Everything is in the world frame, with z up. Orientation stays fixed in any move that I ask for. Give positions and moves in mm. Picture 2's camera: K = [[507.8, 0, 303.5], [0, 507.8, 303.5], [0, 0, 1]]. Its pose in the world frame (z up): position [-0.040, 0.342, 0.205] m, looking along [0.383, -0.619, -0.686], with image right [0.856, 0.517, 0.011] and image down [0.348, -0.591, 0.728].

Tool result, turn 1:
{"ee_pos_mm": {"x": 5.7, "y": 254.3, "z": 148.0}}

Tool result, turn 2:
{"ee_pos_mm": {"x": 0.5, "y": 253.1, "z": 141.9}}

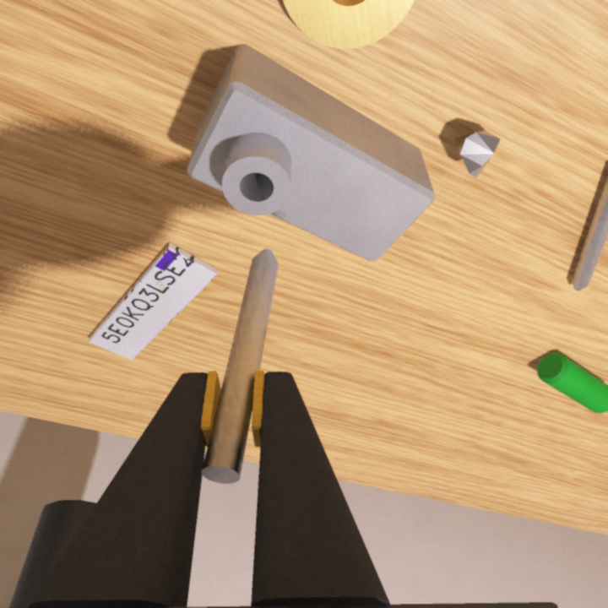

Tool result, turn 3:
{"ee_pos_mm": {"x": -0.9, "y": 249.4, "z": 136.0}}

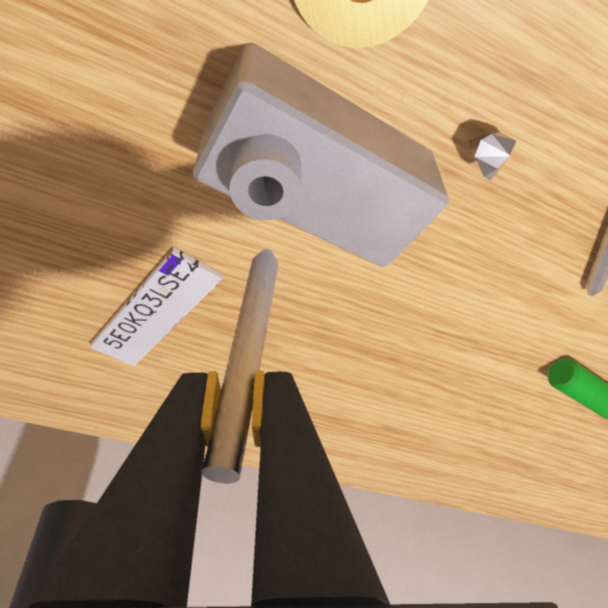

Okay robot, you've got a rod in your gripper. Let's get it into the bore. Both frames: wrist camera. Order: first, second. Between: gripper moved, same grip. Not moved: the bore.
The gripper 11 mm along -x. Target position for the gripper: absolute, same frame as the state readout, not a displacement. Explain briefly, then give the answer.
Now at {"x": -0.9, "y": 249.4, "z": 136.0}
Move by {"x": -11.0, "y": 0.0, "z": 0.0}
x: -0.9 - 11.0 = -11.9
y: 249.4 + 0.0 = 249.4
z: 136.0 + 0.0 = 136.0
=> {"x": -11.9, "y": 249.4, "z": 136.0}
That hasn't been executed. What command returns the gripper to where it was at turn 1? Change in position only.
{"x": 6.6, "y": 4.9, "z": 12.0}
